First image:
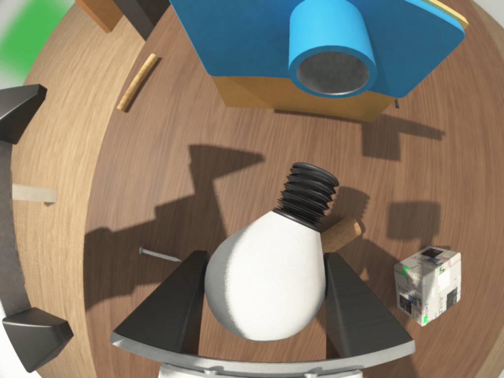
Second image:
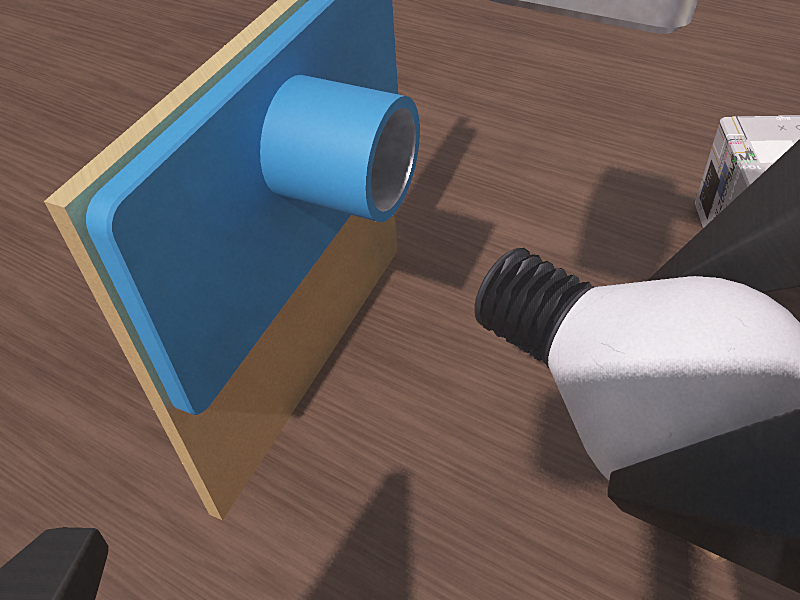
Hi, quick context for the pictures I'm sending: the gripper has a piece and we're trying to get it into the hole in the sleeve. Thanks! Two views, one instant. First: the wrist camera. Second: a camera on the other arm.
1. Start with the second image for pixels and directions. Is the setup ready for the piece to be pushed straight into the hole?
Not yet. Tilt the piece's back end 12° up in the image and 15° farther from the camera, pivoting on its leading end. Shift the piece 26 mm up in the image and 27 mm closer to the camera. Then push it straight in.
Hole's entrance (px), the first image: [333, 75]
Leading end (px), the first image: [316, 173]
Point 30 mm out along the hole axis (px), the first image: [335, 152]
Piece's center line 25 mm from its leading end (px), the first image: [296, 220]
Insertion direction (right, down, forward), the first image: [0.11, -0.99, 0.08]
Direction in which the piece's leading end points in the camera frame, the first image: [0.42, -0.91, 0.06]
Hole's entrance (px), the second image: [394, 160]
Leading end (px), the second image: [500, 286]
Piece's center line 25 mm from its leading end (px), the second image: [573, 327]
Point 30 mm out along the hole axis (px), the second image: [502, 186]
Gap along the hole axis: 31 mm
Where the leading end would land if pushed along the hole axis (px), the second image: [403, 258]
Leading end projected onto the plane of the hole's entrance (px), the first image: [318, 116]
